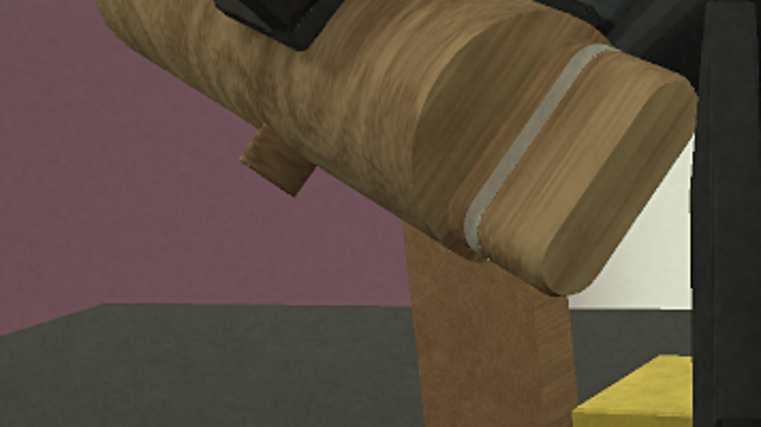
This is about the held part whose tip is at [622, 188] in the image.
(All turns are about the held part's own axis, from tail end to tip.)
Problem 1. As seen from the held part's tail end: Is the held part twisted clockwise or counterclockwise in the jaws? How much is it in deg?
4° clockwise

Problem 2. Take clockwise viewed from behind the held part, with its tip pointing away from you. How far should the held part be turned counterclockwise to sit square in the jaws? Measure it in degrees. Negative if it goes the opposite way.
4

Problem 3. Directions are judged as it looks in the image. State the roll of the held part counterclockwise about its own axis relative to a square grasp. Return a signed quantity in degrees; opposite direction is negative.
4

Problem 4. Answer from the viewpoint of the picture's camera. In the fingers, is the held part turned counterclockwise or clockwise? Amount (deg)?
4° counterclockwise
